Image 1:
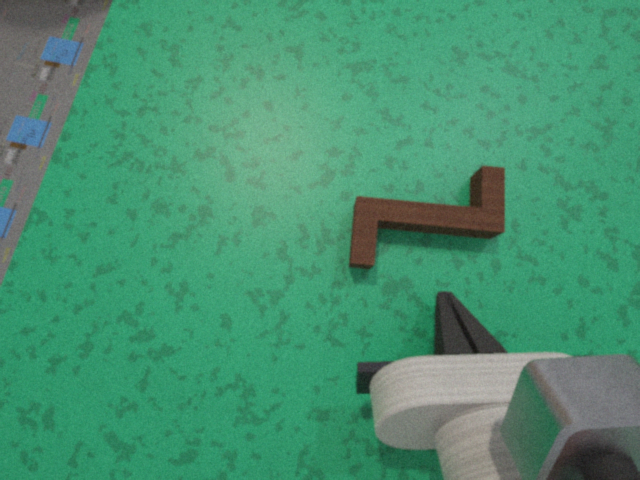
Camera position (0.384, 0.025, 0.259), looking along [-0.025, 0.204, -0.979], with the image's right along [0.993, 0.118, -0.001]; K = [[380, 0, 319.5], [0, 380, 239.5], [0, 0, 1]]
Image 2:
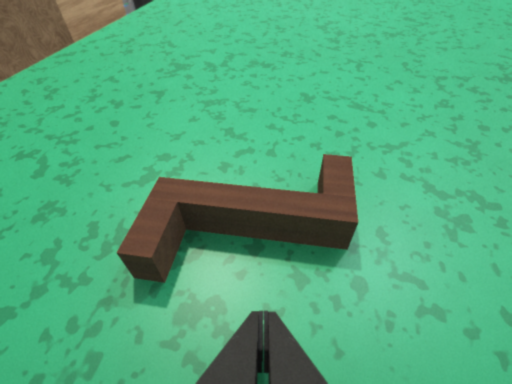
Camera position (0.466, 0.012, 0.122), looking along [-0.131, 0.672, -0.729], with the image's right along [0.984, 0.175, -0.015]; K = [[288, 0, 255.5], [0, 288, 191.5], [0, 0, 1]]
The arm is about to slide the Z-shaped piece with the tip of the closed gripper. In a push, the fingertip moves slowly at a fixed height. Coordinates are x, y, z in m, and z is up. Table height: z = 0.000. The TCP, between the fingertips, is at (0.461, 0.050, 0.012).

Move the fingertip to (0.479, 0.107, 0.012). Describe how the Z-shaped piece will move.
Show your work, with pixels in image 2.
The push goes from (263, 320) to (319, 208).
In image 2, it goes mostly up.
The center of mass is at (251, 212).
The push's line passes right of the center of mass.
Pushing up, right of the center of mass, turns it counterclockwise.
Answer: It slides, and turns counterclockwise by about 15° (seen from above).
